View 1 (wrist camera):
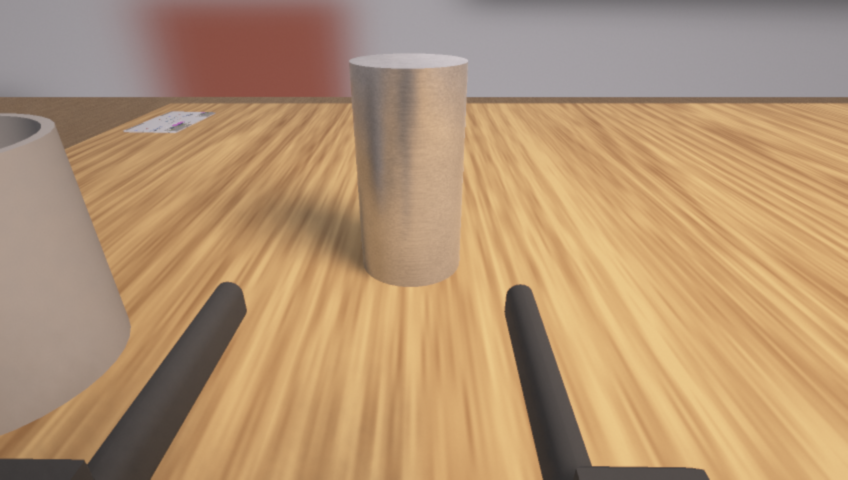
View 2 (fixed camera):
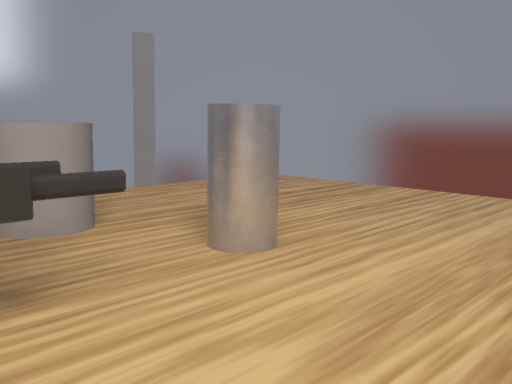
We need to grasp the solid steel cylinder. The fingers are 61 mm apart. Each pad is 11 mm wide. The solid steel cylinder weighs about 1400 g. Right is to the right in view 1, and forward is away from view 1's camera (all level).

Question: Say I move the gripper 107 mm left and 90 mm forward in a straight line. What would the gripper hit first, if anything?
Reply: The mug
